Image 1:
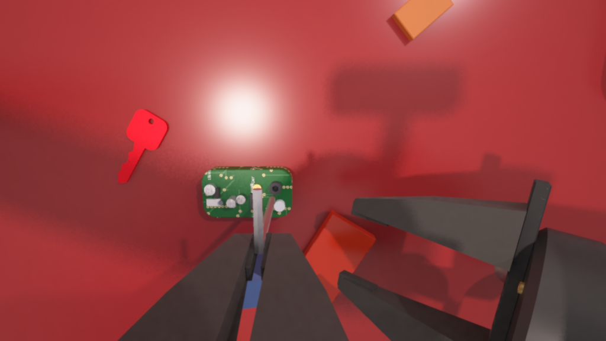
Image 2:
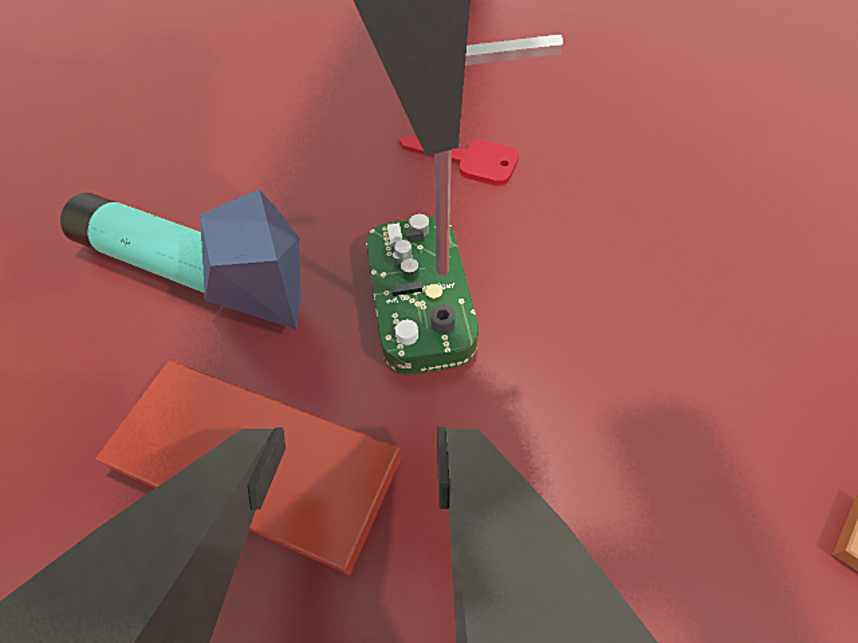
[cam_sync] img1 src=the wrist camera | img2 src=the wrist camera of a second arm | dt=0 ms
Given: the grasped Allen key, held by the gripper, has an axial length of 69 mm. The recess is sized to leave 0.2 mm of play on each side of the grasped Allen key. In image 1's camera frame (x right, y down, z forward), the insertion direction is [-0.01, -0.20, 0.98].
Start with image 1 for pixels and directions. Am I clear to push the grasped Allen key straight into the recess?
Yes. It's lined up and straight, so slide it straight in.
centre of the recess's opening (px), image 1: x=275, y=188
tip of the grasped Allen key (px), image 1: x=272, y=199
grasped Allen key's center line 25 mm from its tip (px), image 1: x=268, y=212
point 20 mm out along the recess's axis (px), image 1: x=272, y=197
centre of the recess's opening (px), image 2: x=442, y=314
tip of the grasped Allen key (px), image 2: x=442, y=270
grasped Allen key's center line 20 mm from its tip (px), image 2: x=442, y=224
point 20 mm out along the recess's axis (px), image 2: x=442, y=277
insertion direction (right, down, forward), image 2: [0.02, 0.55, 0.84]
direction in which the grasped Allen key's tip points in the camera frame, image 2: [0.02, 0.54, 0.84]
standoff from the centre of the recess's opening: 23.4 mm
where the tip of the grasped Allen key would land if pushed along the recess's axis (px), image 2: x=442, y=314
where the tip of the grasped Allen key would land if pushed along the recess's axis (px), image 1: x=275, y=189
